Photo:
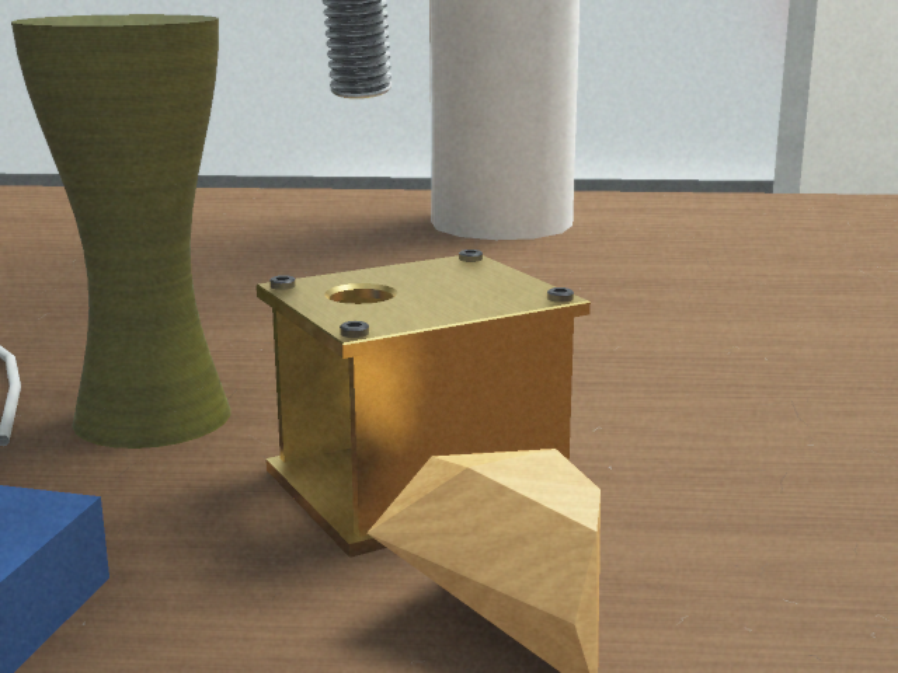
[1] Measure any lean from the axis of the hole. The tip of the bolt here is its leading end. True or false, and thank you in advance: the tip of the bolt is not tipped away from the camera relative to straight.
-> False

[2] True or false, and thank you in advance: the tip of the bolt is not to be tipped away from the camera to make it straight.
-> True

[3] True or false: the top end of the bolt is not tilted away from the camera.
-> True

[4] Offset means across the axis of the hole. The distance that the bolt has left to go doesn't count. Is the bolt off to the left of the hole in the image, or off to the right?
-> It's off to the right.

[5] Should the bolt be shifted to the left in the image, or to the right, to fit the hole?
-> It should be shifted to the left.

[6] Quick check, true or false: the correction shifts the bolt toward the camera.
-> True

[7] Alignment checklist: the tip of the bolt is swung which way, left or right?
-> right

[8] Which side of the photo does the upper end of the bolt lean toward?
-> The left.

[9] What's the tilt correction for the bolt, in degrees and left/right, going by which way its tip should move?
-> 2.8° left
